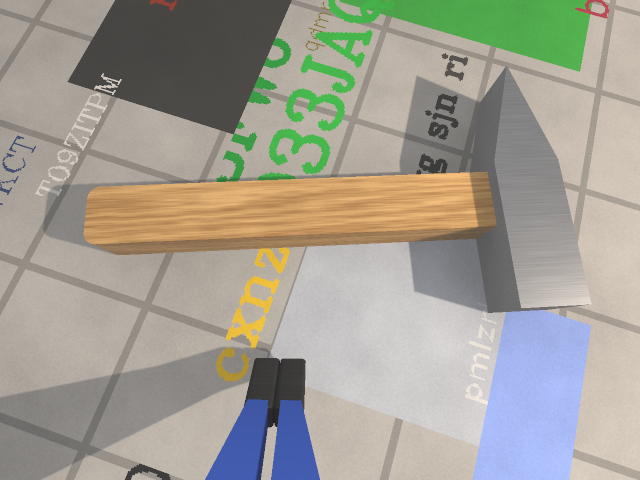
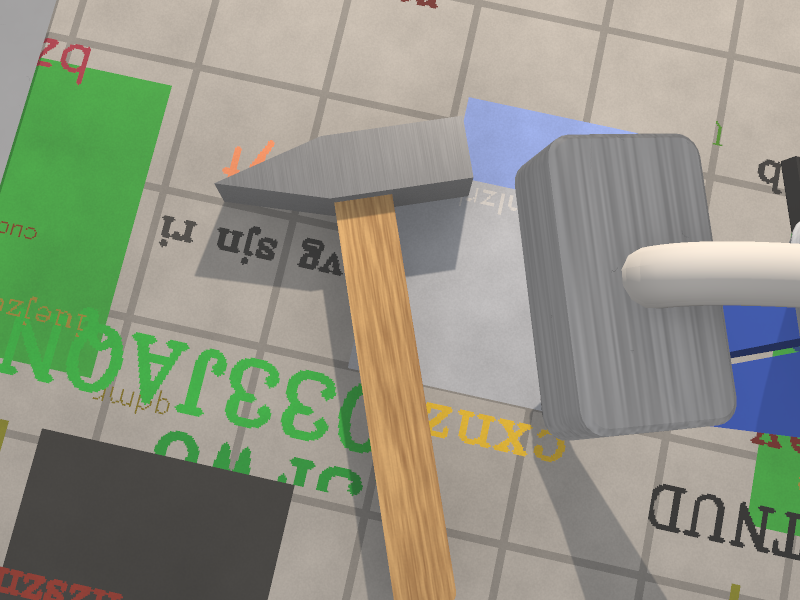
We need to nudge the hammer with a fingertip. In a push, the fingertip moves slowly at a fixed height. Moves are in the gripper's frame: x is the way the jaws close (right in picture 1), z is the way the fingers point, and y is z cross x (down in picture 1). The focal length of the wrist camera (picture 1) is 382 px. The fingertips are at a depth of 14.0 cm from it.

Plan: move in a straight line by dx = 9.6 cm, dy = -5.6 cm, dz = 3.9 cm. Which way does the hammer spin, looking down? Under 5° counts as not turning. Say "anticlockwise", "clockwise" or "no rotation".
no rotation

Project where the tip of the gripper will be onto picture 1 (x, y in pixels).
[518, 200]

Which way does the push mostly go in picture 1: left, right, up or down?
right

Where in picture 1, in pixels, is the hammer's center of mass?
[495, 211]

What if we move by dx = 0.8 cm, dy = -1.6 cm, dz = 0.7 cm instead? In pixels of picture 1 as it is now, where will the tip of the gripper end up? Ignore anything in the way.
[303, 319]
